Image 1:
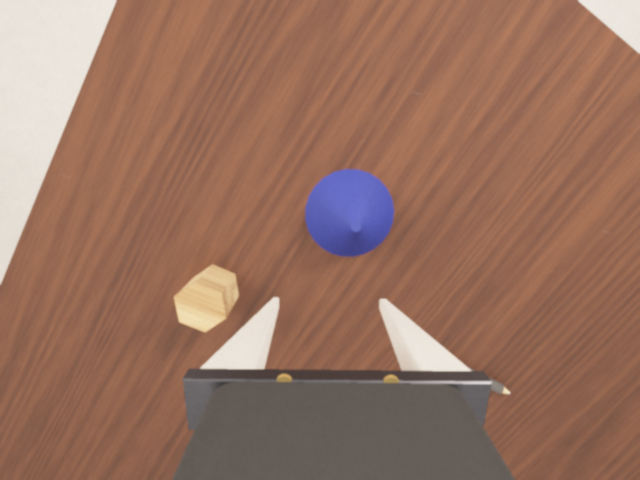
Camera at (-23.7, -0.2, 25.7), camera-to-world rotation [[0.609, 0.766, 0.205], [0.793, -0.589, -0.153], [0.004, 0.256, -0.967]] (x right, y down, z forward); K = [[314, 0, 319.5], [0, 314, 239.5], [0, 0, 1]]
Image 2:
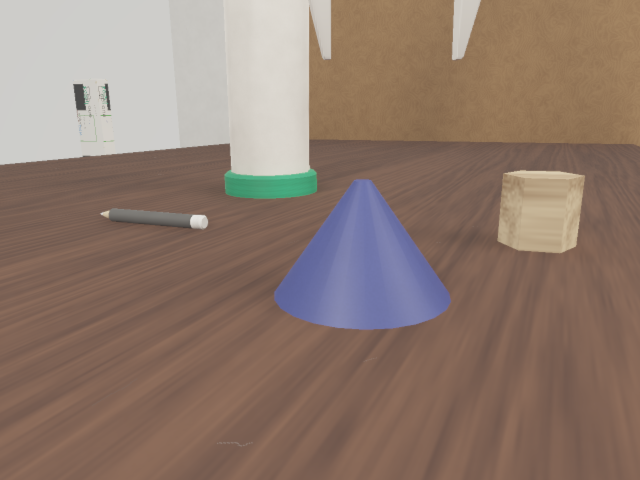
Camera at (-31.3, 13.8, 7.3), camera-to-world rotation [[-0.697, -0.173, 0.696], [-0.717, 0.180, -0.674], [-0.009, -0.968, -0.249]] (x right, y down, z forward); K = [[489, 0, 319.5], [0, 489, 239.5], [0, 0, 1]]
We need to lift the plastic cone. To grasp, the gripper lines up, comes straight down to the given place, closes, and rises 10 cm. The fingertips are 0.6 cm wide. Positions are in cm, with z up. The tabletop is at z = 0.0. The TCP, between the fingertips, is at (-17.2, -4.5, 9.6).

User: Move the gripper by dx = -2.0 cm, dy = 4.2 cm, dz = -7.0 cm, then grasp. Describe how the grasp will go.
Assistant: It slips out of the fingers as they lift.
